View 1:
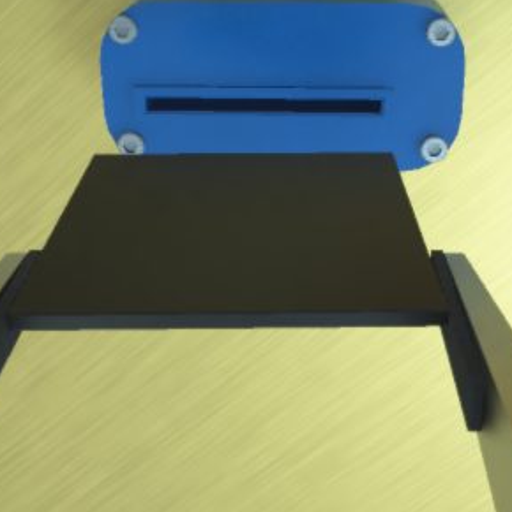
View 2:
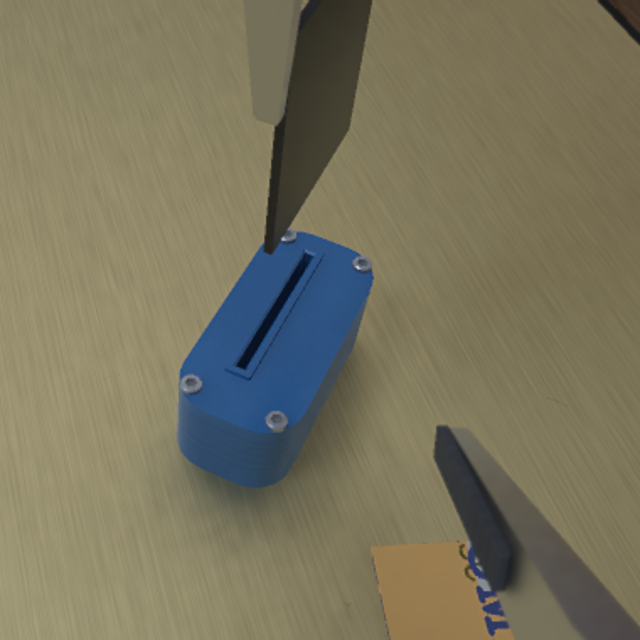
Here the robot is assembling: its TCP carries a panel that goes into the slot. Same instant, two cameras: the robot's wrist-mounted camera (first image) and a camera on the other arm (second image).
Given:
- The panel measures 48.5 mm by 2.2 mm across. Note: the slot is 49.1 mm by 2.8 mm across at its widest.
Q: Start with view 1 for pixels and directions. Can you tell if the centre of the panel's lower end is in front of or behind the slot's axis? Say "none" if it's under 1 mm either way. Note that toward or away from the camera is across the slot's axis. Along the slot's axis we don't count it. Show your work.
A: View 1: leading end at (244, 158), slot at (262, 106)
View 2: leading end at (308, 187), slot at (277, 306)
Let g be the gap along the axis, d the offset away from view 1's camera, and s the offset to the right in view 1
s ≈ -0.6 mm
In view 1 it looks 9.1 mm out along the axis: 0.27 g + 0.96 d + 0.01 s = 9.1
In view 2 it looks 29.2 mm out along the axis: 0.68 g + 0.39 d - 0.62 s = 29.2
Solving: g = 44.1 mm, d = -2.9 mm
So: In front
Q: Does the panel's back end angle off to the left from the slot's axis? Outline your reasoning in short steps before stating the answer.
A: Leading end at (244, 158)
50 mm back along its center line: (231, 301)
If it were straight, that would be at (204, 294)
The difference has a component of 27.6 px to the right
At about 8.76 px/mm, that's 27.6 / 8.76 = 3.2 mm
Its back end leans asin(3.2 / 50) = 4° that way, so its leading end points to the left
So: No
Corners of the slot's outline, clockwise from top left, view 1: (144, 98), (381, 100), (380, 113), (145, 111)
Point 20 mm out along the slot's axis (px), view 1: (254, 133)
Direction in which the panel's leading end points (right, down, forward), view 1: [-0.02, -0.40, 0.92]
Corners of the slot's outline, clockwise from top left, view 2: (305, 251), (314, 254), (245, 368), (235, 364)
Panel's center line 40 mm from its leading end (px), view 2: (329, 37)
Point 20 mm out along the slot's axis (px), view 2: (286, 255)
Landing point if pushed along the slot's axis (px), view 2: (285, 310)
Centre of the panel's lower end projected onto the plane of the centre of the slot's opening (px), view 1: (263, 93)
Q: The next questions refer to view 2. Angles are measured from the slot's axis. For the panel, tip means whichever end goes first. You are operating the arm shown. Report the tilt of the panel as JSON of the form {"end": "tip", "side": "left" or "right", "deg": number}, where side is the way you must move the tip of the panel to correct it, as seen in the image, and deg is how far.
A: {"end": "tip", "side": "left", "deg": 2}
